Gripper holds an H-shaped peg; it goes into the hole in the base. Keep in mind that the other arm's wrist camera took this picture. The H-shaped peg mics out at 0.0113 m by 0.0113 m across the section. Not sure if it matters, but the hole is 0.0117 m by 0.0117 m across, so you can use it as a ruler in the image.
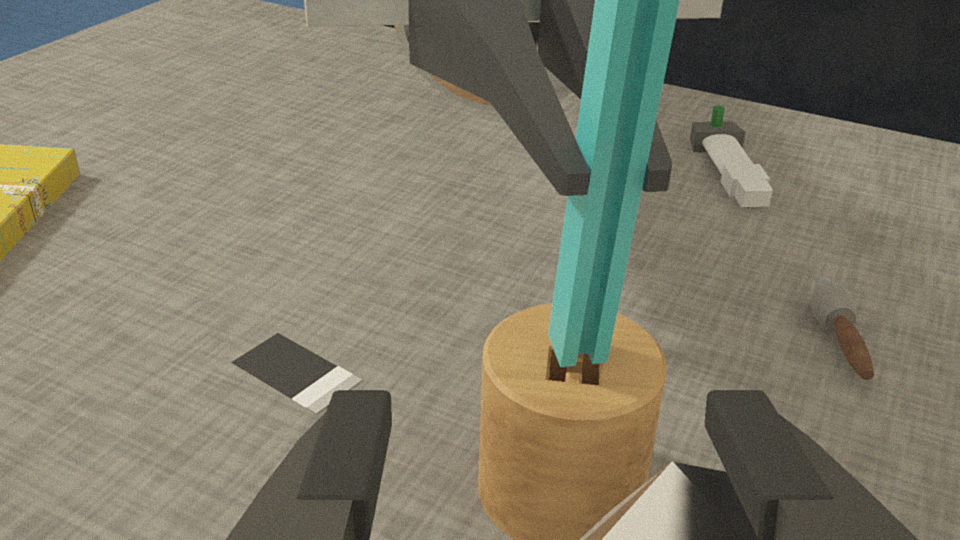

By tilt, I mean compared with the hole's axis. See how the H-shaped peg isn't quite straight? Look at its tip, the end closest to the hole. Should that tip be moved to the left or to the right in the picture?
Right
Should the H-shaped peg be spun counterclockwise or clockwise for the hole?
Clockwise
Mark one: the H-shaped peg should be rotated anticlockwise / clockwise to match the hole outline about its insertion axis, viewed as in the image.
clockwise
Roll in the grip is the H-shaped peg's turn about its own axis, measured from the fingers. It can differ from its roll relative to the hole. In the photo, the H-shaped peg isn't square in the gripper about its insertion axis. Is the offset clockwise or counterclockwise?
Counterclockwise
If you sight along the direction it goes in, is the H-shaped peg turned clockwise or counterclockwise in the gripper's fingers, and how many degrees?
Counterclockwise, 4 degrees
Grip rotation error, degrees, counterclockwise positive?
+4°
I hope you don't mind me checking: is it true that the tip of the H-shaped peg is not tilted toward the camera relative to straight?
Yes
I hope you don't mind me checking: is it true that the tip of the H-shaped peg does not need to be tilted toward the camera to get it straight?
No
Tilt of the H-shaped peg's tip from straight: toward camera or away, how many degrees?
Away, 4°
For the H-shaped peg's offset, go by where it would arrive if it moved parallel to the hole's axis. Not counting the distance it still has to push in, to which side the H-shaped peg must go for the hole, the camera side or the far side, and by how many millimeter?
To the camera side, 3 mm.
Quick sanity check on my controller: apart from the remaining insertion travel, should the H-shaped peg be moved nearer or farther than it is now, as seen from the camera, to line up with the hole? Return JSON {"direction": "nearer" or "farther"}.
{"direction": "nearer"}
